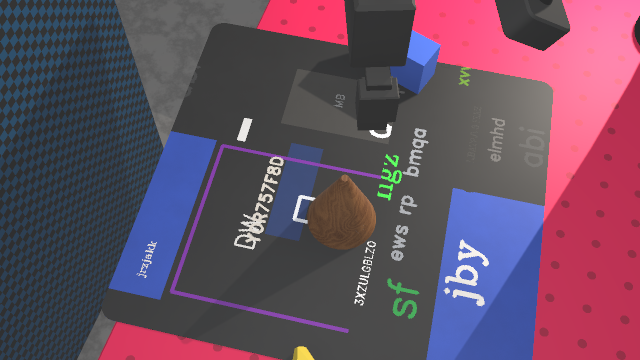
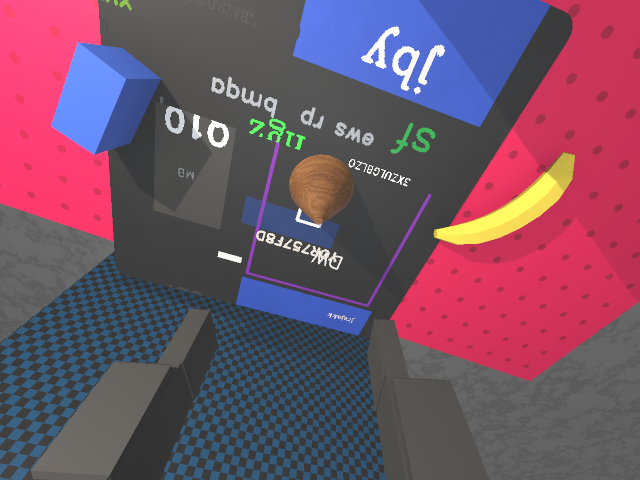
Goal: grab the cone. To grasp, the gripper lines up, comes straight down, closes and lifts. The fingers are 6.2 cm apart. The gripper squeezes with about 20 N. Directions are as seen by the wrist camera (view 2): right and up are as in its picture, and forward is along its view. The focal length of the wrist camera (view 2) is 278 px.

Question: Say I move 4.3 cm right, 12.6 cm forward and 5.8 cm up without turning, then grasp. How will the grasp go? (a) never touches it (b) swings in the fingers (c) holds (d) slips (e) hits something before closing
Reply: e
